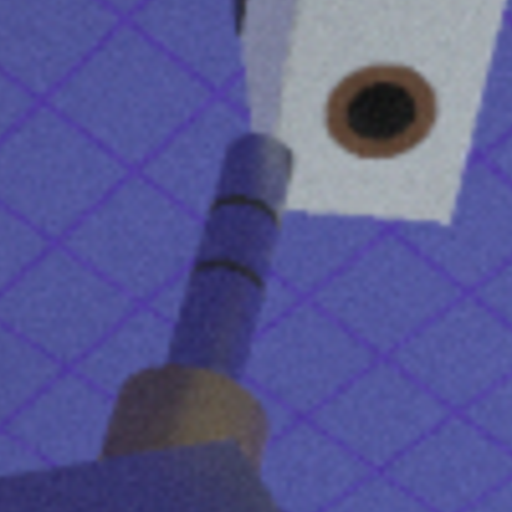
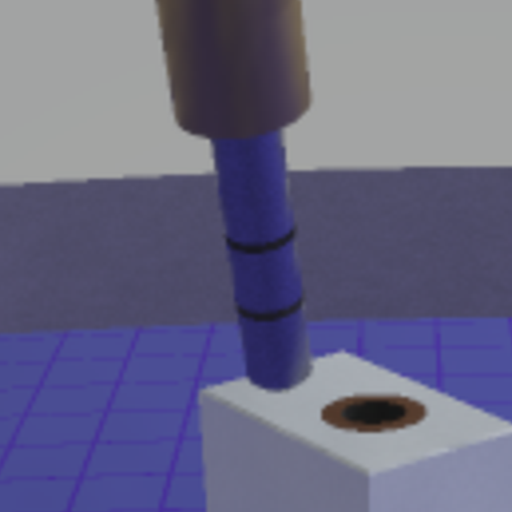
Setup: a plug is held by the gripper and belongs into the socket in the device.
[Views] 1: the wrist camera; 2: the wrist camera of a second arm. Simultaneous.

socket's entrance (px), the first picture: [381, 112]
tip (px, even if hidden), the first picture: [262, 151]
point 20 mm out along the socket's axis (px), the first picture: [413, 238]
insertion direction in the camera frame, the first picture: [0.00, -0.54, 0.84]
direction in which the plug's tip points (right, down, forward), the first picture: [0.24, -0.66, 0.71]
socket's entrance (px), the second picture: [373, 412]
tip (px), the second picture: [280, 378]
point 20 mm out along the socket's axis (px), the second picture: [369, 223]
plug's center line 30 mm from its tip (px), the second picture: [242, 106]
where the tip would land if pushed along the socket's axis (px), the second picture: [283, 443]
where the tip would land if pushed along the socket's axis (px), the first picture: [257, 112]
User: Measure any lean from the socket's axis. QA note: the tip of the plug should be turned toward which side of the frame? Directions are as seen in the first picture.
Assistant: Left
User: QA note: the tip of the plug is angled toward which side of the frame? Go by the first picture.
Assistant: Right
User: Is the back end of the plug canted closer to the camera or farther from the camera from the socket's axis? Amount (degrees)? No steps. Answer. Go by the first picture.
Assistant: farther, 7°
